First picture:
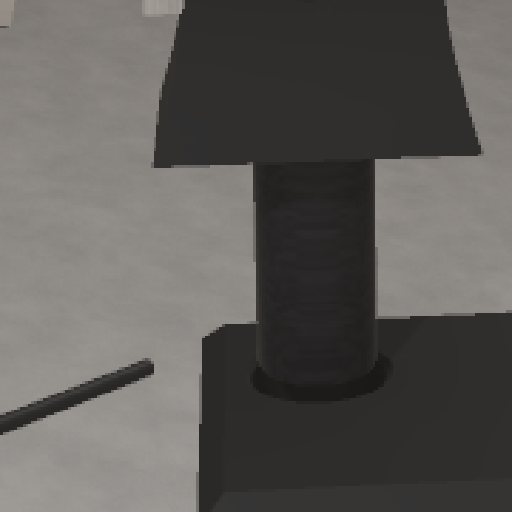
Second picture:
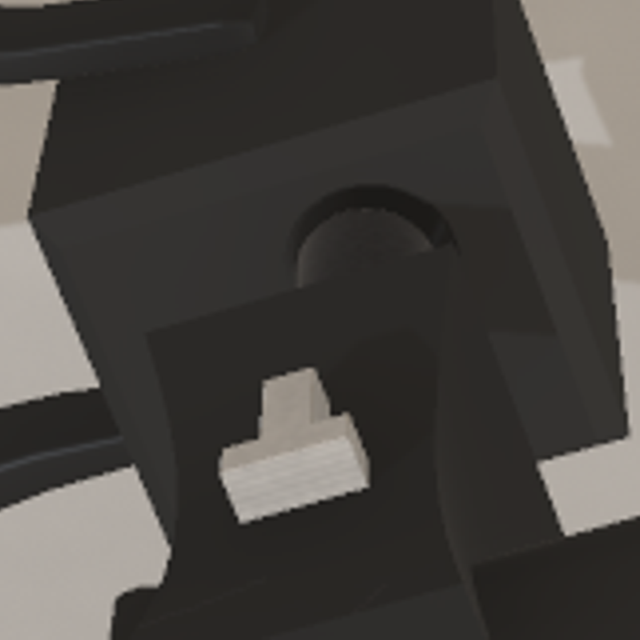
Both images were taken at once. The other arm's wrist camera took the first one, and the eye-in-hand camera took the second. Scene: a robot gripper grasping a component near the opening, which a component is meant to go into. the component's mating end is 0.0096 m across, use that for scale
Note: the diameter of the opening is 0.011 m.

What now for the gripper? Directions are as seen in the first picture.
It's lined up and straight, so slide it straight in.
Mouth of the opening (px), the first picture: (318, 370)
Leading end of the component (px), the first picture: (317, 362)
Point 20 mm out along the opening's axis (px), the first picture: (314, 130)
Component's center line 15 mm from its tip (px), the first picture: (314, 182)
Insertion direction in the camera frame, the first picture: [0.01, 0.99, 0.16]
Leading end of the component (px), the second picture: (367, 267)
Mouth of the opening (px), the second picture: (372, 260)
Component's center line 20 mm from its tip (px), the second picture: (363, 452)
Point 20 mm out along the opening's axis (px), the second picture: (367, 443)
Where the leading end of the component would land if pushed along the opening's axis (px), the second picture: (367, 260)
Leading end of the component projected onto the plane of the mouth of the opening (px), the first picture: (318, 372)
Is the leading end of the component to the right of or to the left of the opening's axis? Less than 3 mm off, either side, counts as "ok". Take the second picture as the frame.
ok
